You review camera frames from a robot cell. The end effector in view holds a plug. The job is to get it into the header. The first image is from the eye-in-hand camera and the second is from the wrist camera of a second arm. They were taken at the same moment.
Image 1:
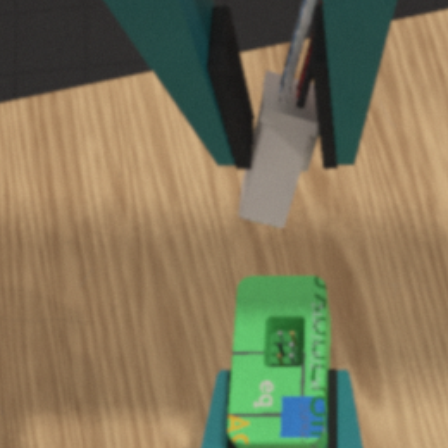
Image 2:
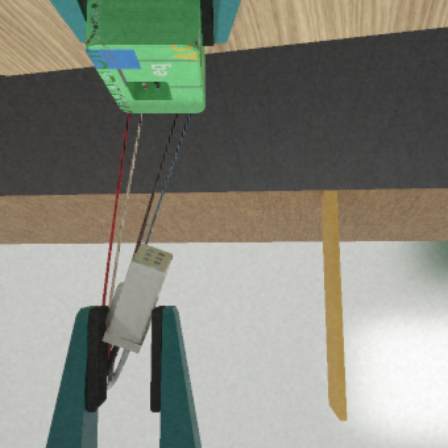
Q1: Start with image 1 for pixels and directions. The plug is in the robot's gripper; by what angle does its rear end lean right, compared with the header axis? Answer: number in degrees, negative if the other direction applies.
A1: 25

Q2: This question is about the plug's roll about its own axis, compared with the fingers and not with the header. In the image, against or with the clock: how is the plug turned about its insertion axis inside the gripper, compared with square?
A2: against the clock

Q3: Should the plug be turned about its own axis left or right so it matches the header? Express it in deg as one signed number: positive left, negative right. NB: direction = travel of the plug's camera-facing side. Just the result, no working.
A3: 0

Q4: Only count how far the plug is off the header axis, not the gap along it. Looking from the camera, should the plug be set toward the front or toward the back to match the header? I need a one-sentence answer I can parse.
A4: It should be set toward the front.

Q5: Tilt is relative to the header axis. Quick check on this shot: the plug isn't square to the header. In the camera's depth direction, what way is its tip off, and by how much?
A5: Toward the camera, 17°

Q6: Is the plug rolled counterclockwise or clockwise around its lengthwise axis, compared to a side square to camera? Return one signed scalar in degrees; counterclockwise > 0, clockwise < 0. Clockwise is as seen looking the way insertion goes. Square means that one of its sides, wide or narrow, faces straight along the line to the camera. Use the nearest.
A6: 6

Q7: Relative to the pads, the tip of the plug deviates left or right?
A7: left
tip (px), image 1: [262, 205]
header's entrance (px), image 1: [284, 341]
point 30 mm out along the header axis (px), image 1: [262, 266]
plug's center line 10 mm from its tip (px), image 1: [276, 152]
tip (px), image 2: [153, 256]
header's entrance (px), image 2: [150, 91]
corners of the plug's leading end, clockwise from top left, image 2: [142, 242], [174, 253], [166, 272], [131, 259]
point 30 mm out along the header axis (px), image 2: [147, 241]
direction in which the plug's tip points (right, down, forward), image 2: [0.34, -0.91, -0.26]
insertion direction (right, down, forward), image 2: [0.00, -0.99, 0.14]
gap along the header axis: 32.6 mm
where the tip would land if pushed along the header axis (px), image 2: [156, 106]
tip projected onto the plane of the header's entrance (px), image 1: [286, 297]
